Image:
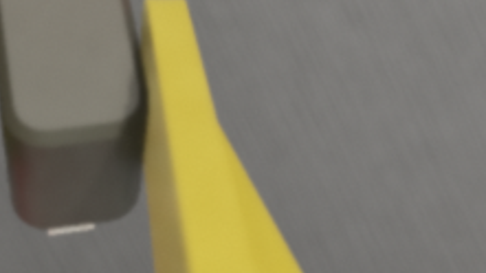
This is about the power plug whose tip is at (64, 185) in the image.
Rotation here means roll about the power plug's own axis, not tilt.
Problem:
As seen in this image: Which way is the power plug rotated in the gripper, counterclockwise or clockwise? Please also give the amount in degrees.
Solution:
8.2 degrees counterclockwise
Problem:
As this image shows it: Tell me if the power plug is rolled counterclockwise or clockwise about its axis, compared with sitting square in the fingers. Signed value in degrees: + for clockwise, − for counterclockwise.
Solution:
-8.2
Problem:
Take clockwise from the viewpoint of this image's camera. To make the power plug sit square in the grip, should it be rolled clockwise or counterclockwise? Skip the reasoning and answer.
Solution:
Clockwise
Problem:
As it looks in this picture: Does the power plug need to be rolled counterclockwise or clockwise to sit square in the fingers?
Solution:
Clockwise
